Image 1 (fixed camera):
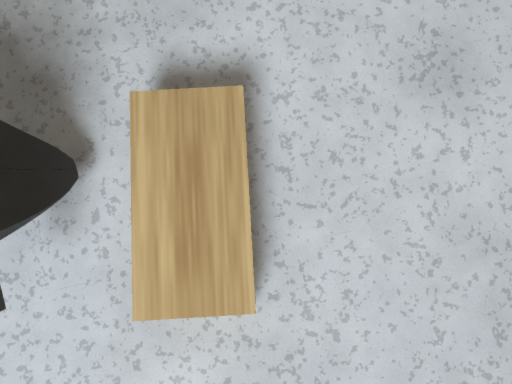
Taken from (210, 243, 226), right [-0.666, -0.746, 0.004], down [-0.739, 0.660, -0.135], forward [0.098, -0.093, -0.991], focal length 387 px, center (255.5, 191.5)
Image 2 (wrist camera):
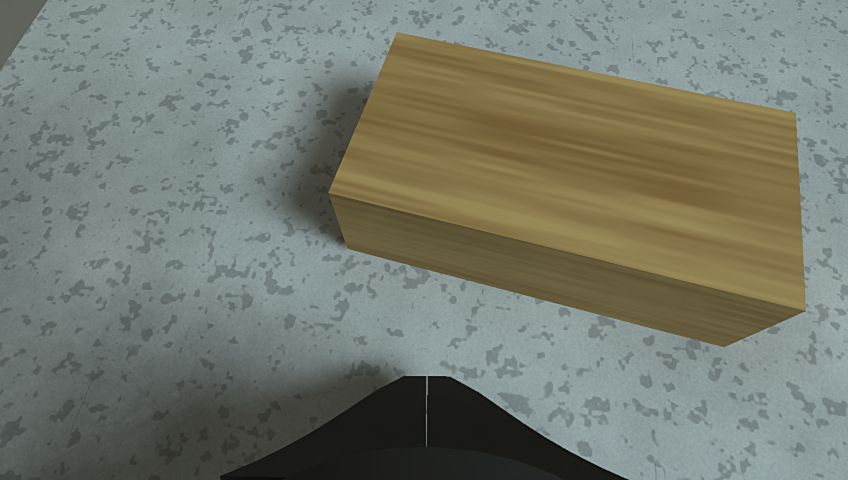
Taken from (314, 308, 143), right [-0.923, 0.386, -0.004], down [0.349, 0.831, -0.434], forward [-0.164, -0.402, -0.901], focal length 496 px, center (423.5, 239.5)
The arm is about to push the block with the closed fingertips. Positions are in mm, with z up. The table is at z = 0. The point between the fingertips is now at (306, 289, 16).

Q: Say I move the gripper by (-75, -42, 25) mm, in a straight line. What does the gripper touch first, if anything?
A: The block

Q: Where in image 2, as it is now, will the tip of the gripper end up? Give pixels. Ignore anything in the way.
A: (628, 102)

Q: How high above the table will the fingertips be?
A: 41 mm

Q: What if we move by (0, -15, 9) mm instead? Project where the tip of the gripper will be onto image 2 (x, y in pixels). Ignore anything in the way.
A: (402, 320)

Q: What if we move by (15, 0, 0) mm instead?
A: (368, 410)

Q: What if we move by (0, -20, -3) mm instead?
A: (398, 318)

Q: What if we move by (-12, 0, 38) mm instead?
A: (489, 323)
